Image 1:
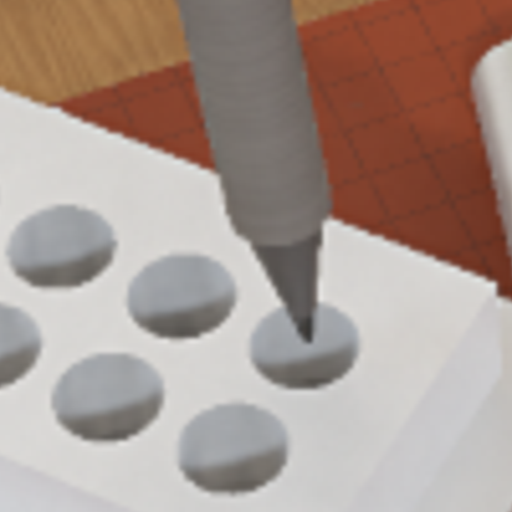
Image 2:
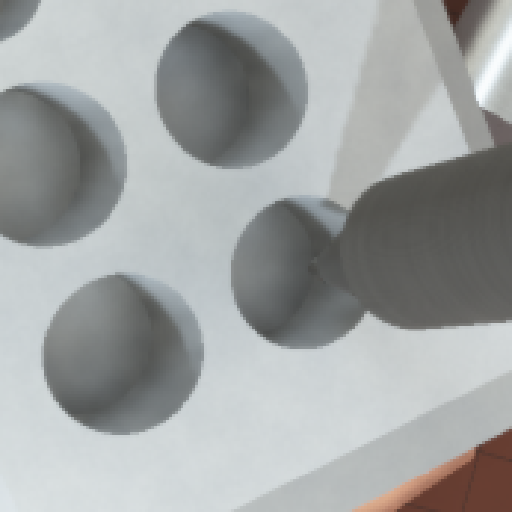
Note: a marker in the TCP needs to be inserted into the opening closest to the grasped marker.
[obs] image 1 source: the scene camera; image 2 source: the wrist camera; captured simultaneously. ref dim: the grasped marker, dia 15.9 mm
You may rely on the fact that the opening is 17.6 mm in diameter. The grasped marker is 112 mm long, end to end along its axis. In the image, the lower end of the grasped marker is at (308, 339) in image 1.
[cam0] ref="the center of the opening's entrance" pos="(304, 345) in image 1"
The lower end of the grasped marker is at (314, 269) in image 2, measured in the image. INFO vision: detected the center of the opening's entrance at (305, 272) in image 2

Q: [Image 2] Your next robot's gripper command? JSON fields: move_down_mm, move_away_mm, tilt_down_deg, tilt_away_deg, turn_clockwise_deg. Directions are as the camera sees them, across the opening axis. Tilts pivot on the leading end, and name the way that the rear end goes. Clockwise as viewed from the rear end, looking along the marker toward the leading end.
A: {"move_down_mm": 0.5, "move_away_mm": -1.0, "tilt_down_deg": 6, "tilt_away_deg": 1, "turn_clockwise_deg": 0}
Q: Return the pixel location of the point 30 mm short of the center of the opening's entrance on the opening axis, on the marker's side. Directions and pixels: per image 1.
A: (288, 223)
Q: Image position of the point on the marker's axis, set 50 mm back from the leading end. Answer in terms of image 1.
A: (258, 109)
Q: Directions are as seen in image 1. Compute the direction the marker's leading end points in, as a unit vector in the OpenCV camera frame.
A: [0.06, 0.63, 0.77]
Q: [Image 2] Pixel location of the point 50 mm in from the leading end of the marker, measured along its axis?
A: (502, 234)
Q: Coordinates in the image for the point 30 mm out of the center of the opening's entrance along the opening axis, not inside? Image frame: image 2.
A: (408, 286)
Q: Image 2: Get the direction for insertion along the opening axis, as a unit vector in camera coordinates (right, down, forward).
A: [-0.48, -0.03, 0.87]
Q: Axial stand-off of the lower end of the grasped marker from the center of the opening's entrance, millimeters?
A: 0 mm
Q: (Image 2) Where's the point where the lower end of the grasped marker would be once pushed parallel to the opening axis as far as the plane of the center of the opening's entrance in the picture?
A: (313, 269)
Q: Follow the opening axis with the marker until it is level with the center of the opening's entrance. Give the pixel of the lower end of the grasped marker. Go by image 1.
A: (308, 340)
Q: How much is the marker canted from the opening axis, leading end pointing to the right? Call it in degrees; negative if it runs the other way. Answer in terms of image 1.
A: 3
